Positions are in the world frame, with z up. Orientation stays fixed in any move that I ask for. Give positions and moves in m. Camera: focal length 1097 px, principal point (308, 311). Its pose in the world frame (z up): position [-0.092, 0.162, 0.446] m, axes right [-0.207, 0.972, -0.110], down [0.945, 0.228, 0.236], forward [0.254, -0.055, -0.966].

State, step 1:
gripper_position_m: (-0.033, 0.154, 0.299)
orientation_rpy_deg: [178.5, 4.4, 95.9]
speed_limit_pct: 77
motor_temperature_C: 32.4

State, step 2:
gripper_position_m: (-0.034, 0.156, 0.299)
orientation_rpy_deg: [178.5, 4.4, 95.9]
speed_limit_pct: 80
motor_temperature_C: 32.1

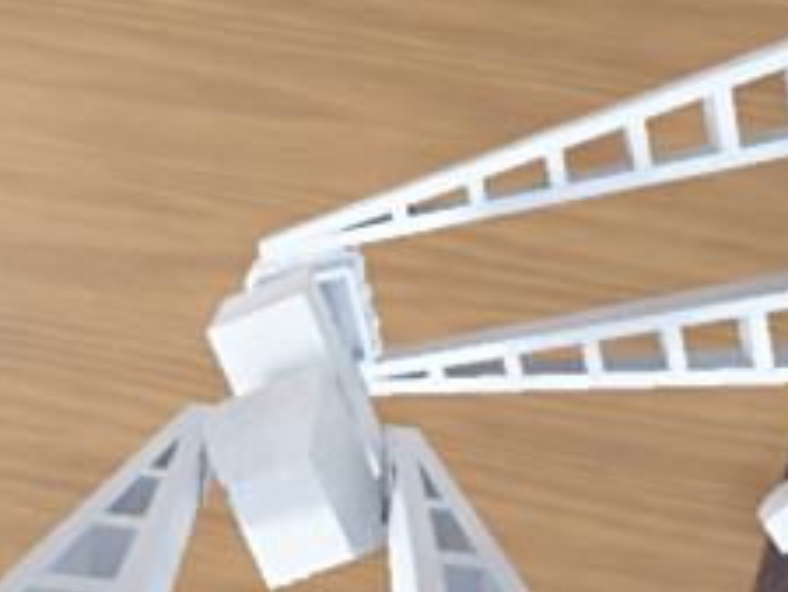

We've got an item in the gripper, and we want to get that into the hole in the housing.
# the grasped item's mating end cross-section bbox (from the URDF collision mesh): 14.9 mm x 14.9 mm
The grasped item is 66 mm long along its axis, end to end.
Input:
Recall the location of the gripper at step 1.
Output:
(-0.033, 0.154, 0.299)
